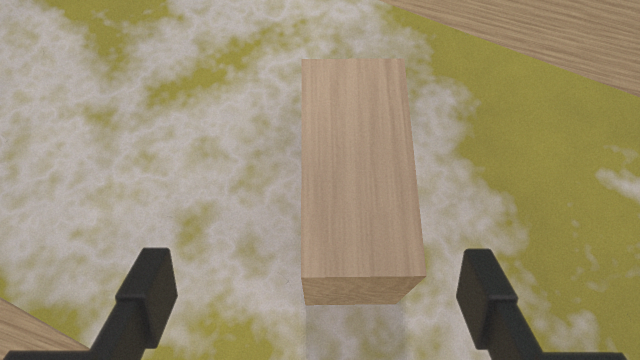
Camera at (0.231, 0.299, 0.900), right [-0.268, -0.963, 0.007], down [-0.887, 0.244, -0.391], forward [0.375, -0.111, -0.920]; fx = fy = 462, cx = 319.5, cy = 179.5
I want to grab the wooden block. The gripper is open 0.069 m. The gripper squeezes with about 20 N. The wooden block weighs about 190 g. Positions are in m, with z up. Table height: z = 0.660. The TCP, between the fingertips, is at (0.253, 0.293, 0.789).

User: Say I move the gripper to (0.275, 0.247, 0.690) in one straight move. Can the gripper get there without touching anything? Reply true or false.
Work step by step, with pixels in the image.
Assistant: Path of the gripper's tip: (317, 273) to (400, 244)
Height above the table: 0.129 m to 0.030 m
After 0.082 m, a finger hits the wooden block at (302, 235).
Answer: false
